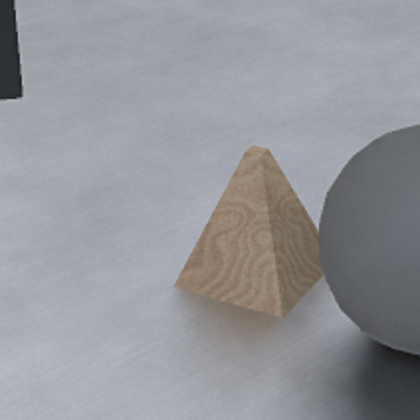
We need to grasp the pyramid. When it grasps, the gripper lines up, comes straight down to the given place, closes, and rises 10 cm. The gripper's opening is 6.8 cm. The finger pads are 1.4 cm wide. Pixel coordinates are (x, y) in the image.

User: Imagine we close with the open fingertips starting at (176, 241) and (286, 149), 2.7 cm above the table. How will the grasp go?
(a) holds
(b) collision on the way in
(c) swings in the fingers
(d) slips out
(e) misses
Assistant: a
